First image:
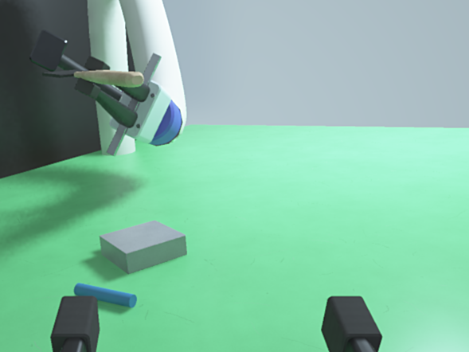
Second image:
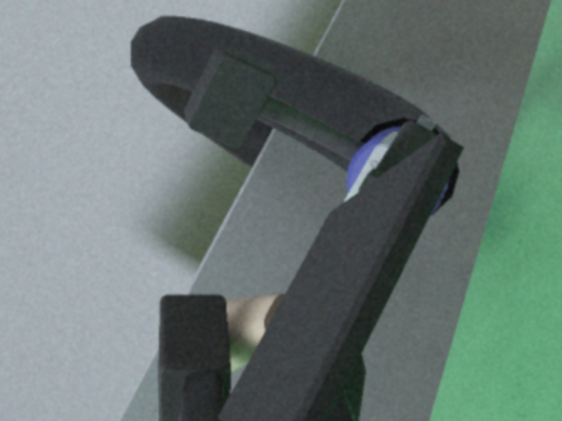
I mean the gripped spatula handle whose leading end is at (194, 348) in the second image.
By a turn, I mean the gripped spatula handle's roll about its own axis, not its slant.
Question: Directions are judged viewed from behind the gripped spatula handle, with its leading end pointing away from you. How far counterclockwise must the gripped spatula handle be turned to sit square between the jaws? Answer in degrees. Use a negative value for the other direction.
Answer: 31.1
